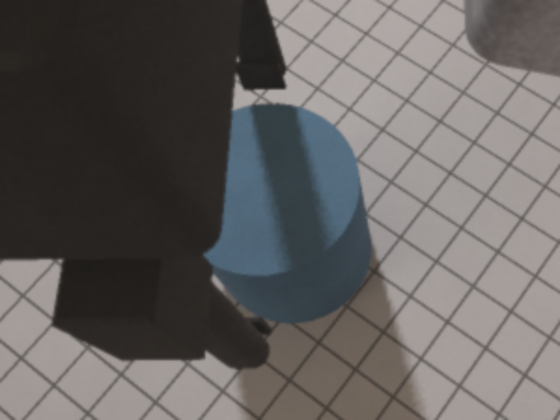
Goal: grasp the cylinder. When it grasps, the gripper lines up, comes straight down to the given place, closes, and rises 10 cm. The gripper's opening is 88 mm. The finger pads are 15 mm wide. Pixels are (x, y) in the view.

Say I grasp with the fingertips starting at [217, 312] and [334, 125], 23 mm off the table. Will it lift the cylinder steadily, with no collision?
Yes
